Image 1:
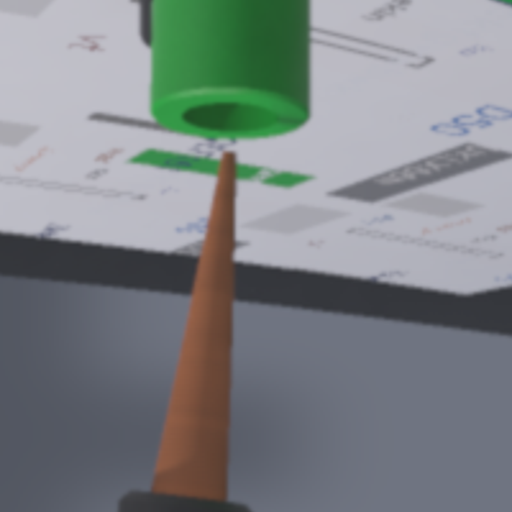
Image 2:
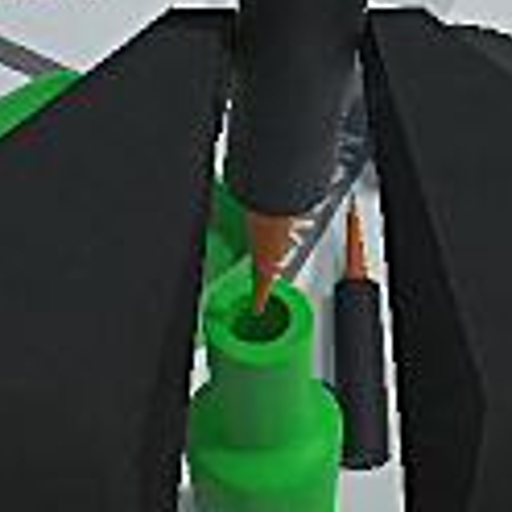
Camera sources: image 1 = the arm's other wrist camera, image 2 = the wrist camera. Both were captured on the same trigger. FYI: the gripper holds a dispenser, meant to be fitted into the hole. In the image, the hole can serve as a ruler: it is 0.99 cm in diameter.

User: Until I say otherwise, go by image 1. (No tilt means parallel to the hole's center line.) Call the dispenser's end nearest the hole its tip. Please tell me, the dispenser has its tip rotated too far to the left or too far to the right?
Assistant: Too far to the right.
